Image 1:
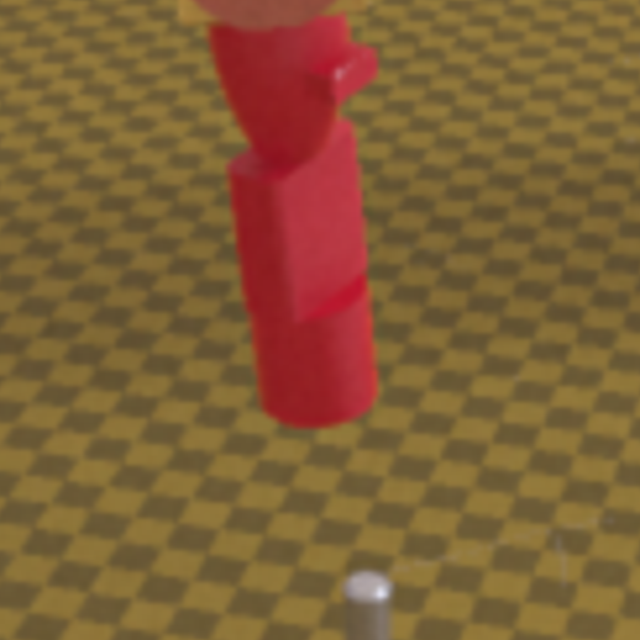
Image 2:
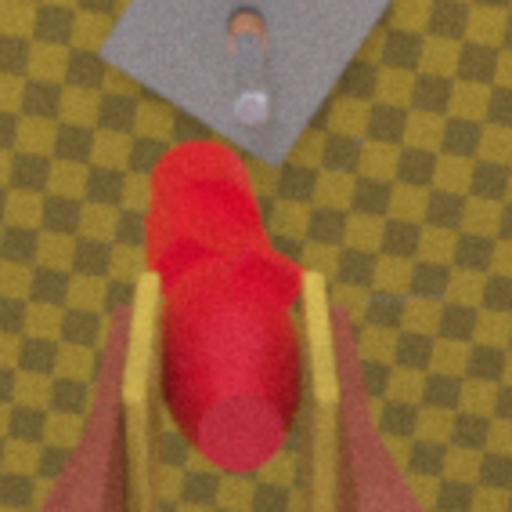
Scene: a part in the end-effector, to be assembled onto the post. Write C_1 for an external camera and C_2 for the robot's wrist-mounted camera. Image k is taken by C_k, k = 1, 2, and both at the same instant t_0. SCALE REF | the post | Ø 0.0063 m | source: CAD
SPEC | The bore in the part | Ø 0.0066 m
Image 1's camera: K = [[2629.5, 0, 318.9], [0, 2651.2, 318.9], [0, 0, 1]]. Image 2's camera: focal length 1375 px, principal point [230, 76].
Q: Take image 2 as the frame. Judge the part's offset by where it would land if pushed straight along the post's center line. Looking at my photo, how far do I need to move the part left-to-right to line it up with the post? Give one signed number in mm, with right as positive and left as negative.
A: +8.4 mm
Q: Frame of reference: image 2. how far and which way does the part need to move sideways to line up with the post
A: 8.4 mm right
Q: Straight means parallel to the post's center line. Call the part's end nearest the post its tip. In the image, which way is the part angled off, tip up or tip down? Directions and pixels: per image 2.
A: Tip up
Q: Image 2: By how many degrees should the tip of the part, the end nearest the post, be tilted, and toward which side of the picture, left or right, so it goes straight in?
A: 5° to the right
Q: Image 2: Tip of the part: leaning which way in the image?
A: Left
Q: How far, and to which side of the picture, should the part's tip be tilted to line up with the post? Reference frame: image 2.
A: 5° to the right
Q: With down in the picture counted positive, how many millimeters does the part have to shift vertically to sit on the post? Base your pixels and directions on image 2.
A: -6.9 mm
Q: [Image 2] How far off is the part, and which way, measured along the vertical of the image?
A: 6.9 mm toward the bottom
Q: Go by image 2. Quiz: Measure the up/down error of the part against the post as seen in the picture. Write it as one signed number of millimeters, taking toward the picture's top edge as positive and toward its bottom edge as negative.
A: -6.9 mm
